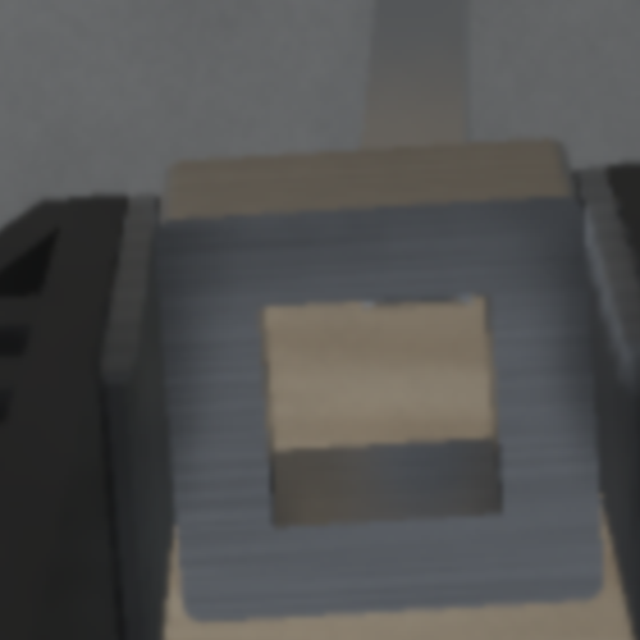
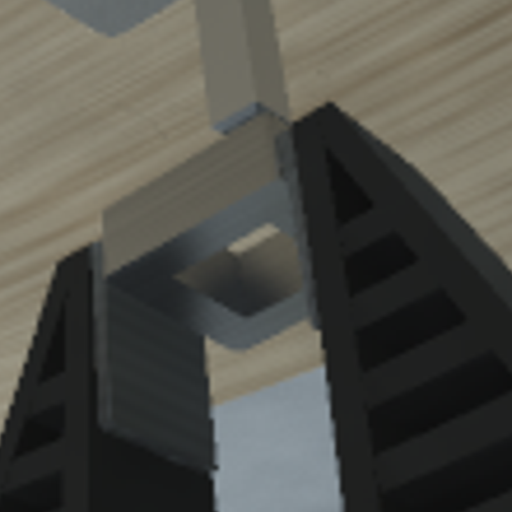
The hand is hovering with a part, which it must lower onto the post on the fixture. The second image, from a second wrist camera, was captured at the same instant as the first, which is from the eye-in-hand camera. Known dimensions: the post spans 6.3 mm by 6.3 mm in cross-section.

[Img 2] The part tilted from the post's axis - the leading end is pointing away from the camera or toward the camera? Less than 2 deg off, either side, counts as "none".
Away

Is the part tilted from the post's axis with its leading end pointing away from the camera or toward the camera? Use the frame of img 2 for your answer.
Away

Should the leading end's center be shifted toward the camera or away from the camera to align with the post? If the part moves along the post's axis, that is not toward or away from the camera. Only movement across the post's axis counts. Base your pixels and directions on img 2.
Toward

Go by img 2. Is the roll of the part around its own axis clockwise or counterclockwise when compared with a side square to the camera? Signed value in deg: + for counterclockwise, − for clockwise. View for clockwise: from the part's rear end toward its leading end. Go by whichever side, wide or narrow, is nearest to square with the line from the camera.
+33

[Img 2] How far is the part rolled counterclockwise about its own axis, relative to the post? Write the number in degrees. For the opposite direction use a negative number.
-1
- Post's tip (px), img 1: (413, 263)
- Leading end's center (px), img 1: (376, 340)
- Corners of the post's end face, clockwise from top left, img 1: (368, 226), (452, 222), (458, 300), (375, 303)
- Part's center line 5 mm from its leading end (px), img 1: (379, 381)
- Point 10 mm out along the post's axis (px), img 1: (409, 353)
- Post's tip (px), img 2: (252, 131)
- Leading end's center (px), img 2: (247, 206)
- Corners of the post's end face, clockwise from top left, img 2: (220, 132), (255, 112), (283, 129), (248, 149)
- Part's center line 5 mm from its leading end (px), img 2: (253, 246)
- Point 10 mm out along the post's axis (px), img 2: (263, 211)
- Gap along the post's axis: 8.6 mm
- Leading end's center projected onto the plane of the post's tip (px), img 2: (238, 138)
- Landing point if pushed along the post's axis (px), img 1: (381, 264)
